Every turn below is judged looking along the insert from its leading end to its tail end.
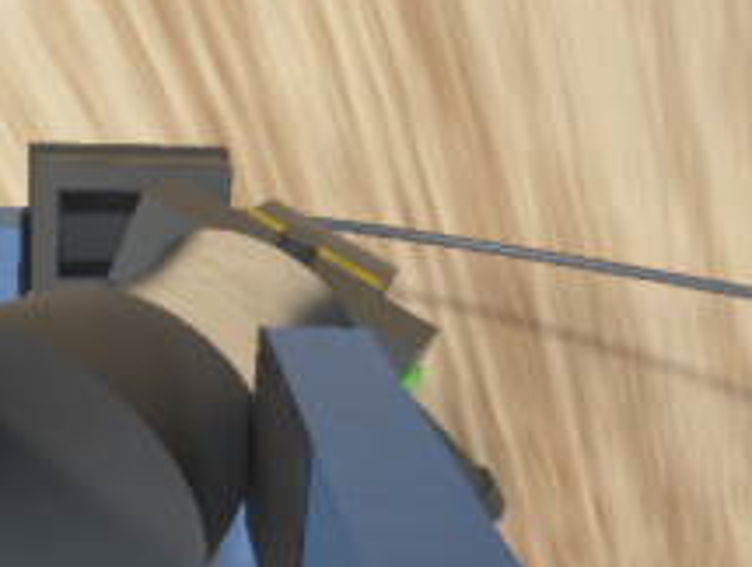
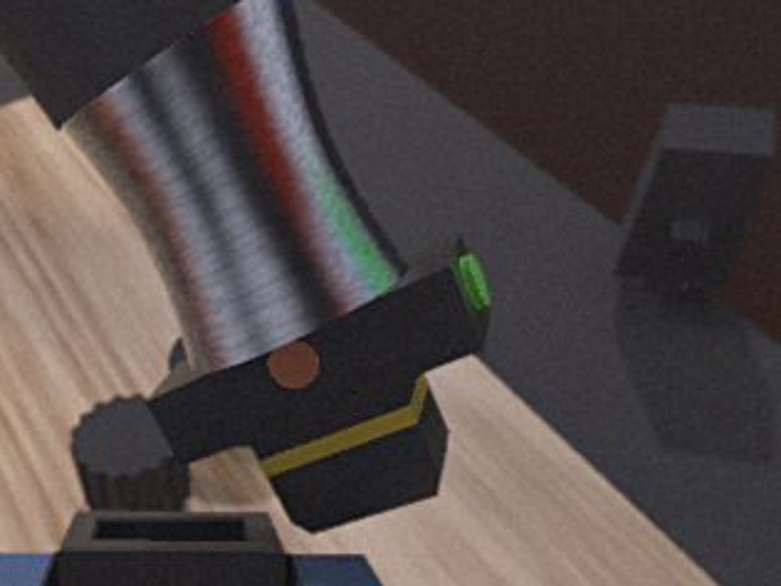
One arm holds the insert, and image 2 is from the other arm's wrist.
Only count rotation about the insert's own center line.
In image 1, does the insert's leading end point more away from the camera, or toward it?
away

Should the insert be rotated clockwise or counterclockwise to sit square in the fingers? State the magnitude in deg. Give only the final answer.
clockwise, 21.3 deg
